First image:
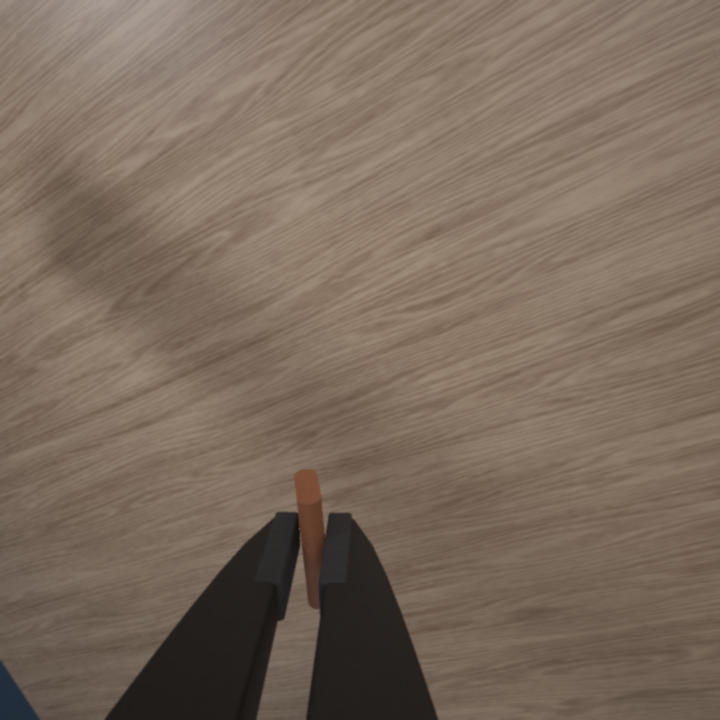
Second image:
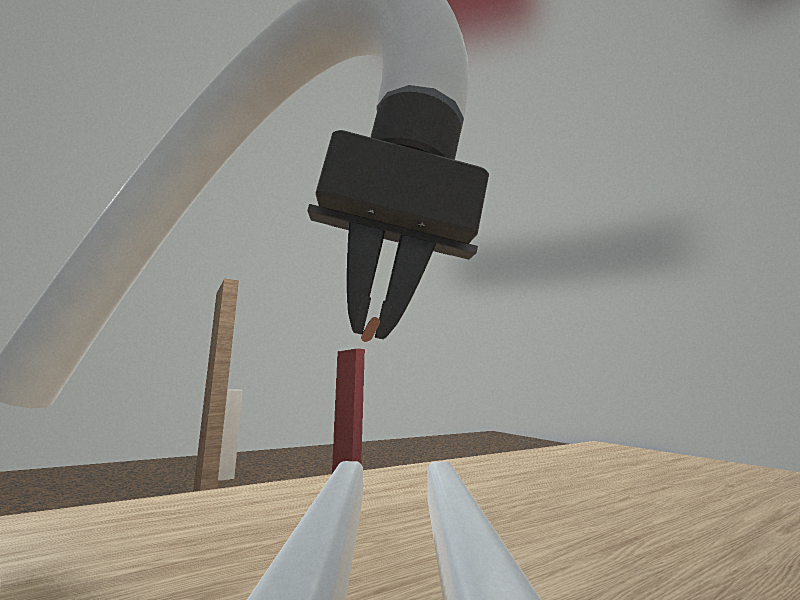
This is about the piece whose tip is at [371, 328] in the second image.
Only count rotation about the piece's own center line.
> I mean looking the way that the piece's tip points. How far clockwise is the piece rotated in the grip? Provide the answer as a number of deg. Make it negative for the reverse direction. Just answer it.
-13
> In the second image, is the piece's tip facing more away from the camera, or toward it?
Toward
